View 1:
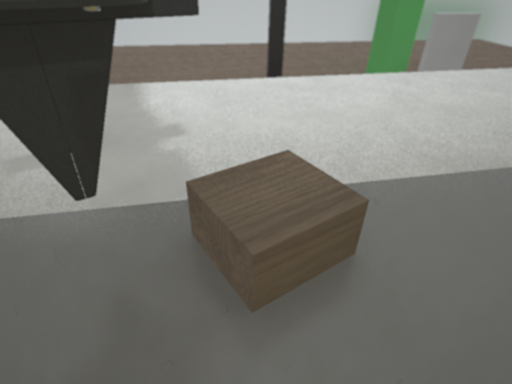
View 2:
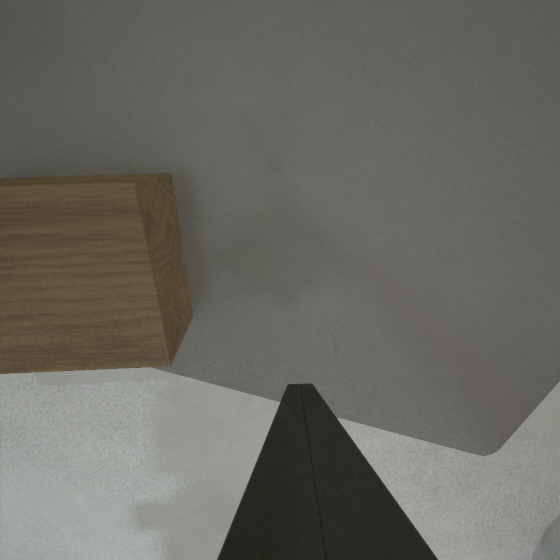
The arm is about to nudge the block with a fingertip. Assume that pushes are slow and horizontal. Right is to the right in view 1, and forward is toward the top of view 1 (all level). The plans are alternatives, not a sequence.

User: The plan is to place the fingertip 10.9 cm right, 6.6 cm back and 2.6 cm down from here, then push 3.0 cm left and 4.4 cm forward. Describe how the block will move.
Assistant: It slides, and turns clockwise by about 10° (seen from above).

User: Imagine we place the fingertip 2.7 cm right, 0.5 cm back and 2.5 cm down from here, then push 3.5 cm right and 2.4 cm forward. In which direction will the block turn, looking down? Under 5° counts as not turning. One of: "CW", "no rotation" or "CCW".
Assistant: CW

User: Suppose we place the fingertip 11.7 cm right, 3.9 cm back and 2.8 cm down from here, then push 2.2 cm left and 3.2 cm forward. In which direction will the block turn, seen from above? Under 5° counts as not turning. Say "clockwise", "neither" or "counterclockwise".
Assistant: neither

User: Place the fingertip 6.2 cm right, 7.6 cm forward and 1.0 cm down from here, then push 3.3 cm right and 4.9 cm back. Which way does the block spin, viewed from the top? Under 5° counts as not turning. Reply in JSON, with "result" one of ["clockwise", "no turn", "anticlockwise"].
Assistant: {"result": "clockwise"}

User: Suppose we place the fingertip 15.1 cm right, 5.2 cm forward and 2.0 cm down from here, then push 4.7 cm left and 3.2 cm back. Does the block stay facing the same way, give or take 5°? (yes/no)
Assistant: yes

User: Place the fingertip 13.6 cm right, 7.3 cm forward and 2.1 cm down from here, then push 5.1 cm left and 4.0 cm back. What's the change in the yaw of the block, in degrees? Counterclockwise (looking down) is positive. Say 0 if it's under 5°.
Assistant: 22

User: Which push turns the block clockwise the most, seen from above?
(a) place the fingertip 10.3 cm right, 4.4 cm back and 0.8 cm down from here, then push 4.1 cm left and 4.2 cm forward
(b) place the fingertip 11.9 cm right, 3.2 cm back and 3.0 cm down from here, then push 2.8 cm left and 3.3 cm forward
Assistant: (a)

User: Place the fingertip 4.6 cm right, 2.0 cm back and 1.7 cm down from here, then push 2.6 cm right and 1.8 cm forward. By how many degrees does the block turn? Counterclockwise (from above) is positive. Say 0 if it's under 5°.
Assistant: 0

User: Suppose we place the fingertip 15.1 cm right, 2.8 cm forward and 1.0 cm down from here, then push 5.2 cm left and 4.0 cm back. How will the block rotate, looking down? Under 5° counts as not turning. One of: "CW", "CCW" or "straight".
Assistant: CW

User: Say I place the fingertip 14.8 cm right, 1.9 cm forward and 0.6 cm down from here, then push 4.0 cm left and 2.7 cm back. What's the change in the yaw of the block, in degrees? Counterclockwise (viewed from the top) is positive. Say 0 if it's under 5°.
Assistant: -25

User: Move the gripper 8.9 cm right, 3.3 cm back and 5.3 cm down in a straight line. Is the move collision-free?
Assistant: No.

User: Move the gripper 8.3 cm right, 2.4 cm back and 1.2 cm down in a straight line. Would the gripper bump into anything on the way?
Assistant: Yes

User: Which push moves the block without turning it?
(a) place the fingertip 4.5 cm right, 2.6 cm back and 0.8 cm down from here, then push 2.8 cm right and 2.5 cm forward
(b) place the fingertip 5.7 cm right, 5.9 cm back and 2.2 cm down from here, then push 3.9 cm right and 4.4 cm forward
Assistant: (a)
